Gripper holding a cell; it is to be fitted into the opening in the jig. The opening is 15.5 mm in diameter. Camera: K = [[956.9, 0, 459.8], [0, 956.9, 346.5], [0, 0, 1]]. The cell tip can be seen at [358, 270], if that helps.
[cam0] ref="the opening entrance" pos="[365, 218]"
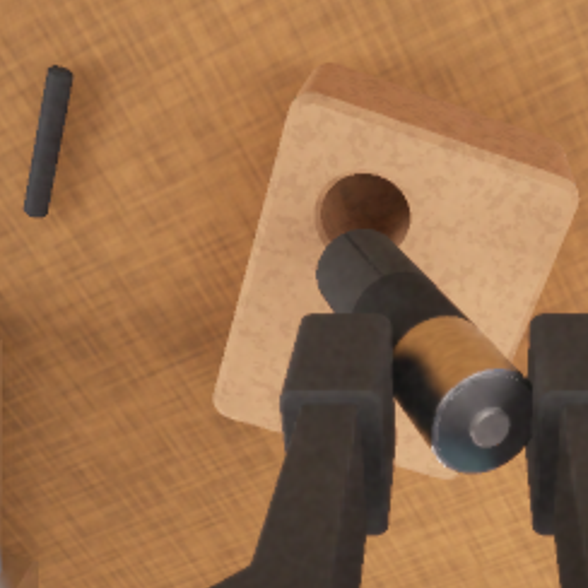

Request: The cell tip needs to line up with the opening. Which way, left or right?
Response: left

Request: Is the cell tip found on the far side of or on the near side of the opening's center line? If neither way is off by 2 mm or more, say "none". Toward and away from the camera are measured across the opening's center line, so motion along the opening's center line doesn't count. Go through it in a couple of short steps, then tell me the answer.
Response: Tip at [358, 270], opening at [365, 218]
Gap along the axis ≈ 13.2 mm
Pushed straight in, it lands at [366, 240]
Its miss has a component of 20.5 px to the far side
Scale that way ≈ 5.45 px/mm
Offset = 20.5 / 5.45 = 3.8 mm
Answer: far side

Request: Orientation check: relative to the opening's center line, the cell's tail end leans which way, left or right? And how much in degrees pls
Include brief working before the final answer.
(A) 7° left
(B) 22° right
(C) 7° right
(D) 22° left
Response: Tip at [358, 270]
50 mm back along its center line: [487, 424]
If it were straight, that would be at [316, 442]
The difference has a component of 162.1 px right
At about 8.59 px/mm, that's 162.1 / 8.59 = 18.9 mm
Its tail end leans asin(18.9 / 50) = 22° that way, so its tip points left
Answer: B
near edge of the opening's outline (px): [375, 176]
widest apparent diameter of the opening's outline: 91 px
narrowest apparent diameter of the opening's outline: 84 px
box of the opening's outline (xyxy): [320, 175, 410, 260]
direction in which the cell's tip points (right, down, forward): [-0.39, -0.43, 0.81]
